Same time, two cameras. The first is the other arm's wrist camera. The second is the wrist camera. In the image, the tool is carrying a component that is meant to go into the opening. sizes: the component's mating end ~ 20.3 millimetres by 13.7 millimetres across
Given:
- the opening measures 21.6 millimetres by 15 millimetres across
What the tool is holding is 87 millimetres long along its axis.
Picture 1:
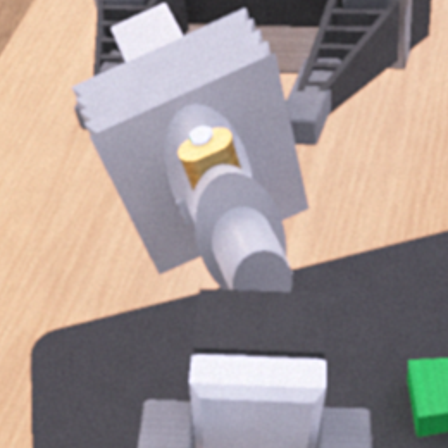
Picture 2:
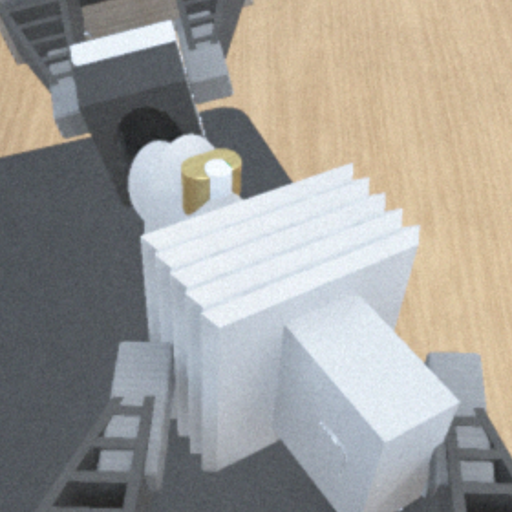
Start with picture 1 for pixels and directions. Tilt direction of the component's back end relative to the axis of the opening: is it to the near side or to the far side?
far side

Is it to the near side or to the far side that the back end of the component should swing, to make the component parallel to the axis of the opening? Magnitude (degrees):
2° to the near side

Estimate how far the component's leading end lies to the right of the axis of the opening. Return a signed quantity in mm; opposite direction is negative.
0.2

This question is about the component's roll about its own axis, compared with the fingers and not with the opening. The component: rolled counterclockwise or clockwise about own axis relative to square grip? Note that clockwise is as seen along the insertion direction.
clockwise

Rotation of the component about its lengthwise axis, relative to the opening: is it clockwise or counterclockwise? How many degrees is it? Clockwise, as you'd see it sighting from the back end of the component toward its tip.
15° clockwise

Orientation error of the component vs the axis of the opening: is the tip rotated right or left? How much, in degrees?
21° right

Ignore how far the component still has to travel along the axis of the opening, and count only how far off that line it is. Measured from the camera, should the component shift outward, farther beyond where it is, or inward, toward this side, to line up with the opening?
Outward

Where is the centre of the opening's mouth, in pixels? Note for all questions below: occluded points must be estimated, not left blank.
(259, 342)

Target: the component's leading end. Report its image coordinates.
(262, 283)

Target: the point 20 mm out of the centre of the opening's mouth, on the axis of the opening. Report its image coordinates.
(262, 272)

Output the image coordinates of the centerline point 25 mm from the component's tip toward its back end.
(226, 210)

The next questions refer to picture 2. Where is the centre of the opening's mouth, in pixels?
(152, 148)

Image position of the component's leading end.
(156, 180)

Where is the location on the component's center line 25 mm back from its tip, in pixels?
(215, 249)

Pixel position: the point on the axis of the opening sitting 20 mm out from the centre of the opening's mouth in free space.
(164, 209)

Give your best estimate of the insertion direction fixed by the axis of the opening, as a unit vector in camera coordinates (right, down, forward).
[-0.24, -0.83, 0.51]

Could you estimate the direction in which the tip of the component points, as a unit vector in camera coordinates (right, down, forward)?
[-0.57, -0.69, 0.45]

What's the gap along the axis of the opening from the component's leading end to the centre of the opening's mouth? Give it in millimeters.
13.7 mm

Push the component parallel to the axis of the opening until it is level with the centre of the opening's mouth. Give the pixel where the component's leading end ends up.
(148, 138)

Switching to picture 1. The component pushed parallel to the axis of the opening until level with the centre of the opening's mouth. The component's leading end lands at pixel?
(260, 333)

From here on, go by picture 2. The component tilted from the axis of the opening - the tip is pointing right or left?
left

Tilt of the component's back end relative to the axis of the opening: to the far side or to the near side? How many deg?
1° to the near side
